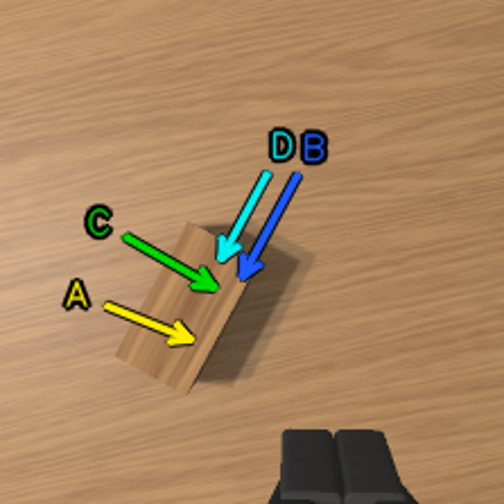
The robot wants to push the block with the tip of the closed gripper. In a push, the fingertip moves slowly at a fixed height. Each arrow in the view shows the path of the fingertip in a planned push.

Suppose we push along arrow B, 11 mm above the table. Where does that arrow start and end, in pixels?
From (297, 175) to (242, 276)

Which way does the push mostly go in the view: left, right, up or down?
down

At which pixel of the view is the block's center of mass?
(192, 305)

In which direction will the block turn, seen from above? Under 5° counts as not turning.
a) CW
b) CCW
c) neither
a
